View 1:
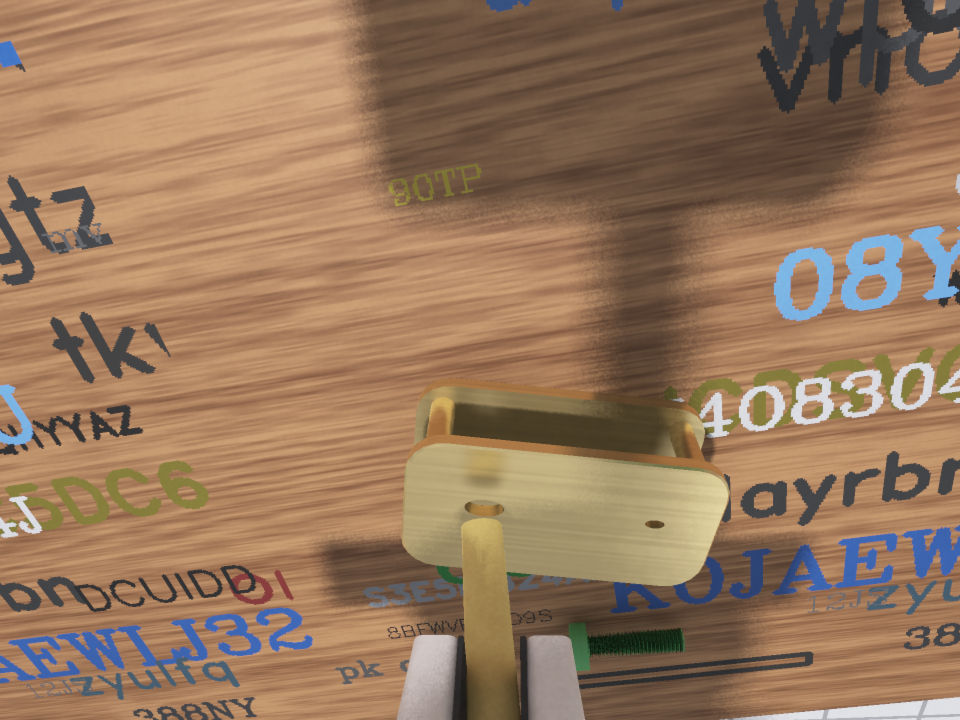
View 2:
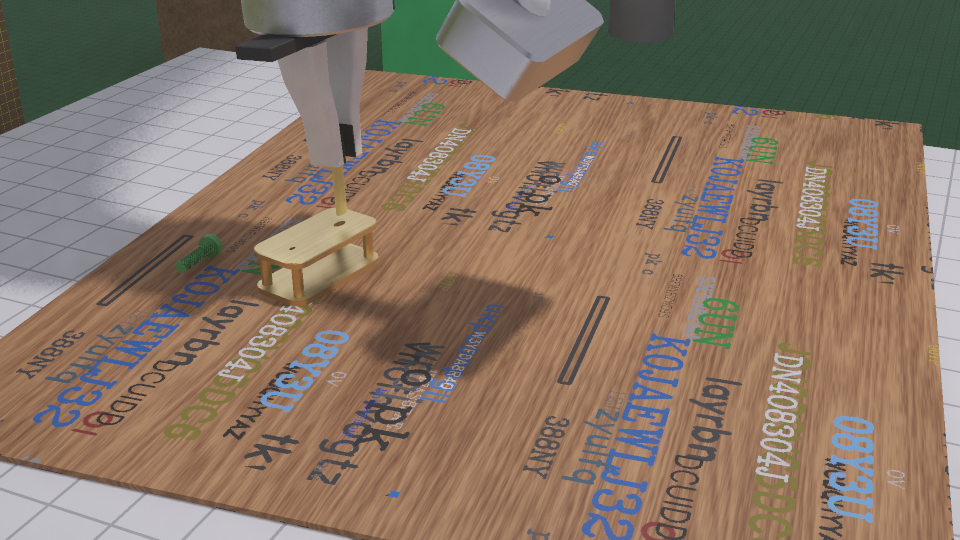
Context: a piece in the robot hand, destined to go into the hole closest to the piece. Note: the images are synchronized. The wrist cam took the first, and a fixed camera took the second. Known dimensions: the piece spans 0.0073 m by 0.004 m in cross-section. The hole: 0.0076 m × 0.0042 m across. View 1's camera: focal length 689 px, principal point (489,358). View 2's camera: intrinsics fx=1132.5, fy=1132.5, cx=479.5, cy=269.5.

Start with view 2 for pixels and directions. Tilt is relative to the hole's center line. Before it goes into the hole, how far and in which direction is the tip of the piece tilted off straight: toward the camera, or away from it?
4° away from the camera
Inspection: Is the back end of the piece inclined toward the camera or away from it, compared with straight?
The back end is inclined 4° toward the camera.
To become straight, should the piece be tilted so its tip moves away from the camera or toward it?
It should be tilted so its tip moves toward the camera.
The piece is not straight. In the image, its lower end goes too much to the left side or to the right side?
right
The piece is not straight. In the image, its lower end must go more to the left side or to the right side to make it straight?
left
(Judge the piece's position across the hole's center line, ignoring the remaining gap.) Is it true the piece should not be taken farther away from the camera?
No
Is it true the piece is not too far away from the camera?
Yes
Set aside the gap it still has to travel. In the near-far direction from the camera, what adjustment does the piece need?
Move it farther from the camera.
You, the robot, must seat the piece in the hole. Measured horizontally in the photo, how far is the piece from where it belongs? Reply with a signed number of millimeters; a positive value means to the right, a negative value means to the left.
+1 mm
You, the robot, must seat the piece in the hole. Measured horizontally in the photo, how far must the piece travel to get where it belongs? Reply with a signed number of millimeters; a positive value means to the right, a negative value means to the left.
-1 mm
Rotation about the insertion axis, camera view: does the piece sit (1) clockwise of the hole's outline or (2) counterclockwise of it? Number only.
2
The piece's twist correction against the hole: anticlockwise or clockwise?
The twist correction is clockwise.
